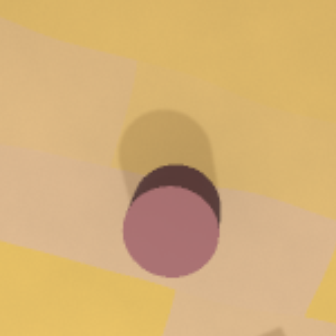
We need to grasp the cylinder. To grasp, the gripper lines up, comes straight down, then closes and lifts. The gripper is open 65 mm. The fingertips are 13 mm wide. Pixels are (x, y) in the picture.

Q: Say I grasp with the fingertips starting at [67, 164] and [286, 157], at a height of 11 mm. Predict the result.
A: A finger catches its edge, and pushes it aside.
